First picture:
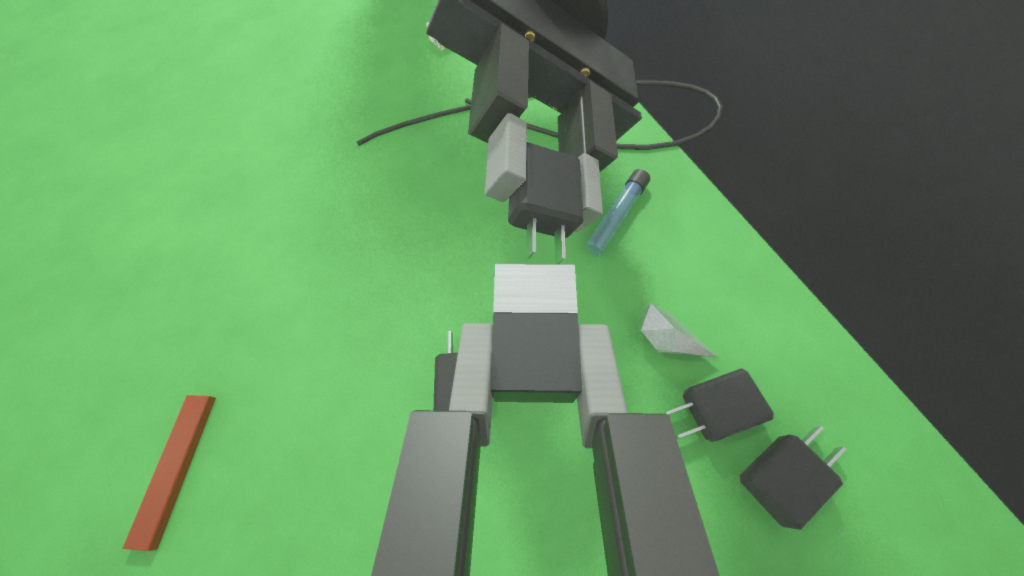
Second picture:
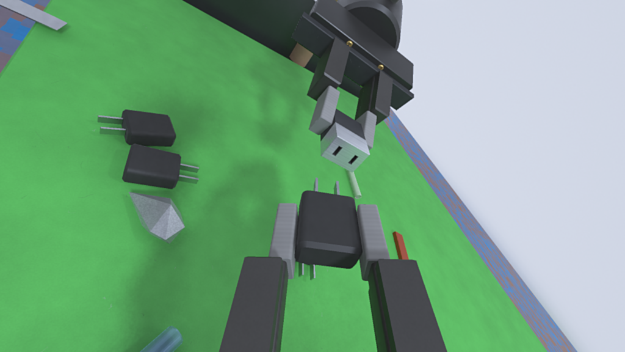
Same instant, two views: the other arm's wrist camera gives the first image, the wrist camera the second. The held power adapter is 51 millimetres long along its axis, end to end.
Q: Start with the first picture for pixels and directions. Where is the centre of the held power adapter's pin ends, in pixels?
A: (545, 258)

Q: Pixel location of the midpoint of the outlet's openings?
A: (533, 276)

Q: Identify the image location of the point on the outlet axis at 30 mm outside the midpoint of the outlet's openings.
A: (533, 205)

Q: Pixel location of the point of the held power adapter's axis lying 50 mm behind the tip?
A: (545, 162)

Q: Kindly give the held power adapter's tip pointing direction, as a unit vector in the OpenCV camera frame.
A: [-0.03, 0.90, -0.43]

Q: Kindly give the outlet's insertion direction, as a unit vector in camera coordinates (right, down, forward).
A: [-0.02, 0.90, -0.43]

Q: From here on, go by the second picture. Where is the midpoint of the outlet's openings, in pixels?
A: (345, 155)

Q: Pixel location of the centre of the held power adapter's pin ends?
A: (326, 182)

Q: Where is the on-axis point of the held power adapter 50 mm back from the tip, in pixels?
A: (327, 255)

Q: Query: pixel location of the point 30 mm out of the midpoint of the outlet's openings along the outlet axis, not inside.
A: (350, 187)

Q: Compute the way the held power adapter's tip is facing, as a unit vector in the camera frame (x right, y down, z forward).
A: [0.03, -0.64, 0.77]

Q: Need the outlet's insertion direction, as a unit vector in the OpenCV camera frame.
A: [0.02, -0.65, 0.76]

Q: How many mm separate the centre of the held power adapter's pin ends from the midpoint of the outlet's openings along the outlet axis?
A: 15.5 mm

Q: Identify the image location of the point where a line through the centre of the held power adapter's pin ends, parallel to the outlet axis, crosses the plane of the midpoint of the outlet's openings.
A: (325, 167)

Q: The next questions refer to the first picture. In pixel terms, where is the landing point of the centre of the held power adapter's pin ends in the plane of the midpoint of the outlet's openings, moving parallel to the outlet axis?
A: (546, 294)

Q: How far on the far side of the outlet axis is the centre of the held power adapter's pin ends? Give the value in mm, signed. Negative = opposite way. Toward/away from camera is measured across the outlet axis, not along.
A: 15.0

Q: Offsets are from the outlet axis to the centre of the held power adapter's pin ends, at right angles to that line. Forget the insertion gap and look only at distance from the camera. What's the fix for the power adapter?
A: Move it toward the camera.

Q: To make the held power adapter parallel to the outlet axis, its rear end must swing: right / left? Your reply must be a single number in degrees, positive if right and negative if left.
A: -1

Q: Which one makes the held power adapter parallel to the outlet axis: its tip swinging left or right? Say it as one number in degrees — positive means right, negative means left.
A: 1

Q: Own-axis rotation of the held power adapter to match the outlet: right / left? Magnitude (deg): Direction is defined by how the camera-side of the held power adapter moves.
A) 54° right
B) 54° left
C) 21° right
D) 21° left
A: D

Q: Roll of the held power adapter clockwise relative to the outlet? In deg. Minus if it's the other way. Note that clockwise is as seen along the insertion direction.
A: -21

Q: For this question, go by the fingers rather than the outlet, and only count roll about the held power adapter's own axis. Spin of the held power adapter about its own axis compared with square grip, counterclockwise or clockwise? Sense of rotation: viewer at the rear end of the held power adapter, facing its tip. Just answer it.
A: clockwise

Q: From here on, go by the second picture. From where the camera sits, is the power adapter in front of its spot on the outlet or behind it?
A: behind

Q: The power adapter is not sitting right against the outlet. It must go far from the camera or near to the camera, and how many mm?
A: Near to the camera, by 7.8 mm.
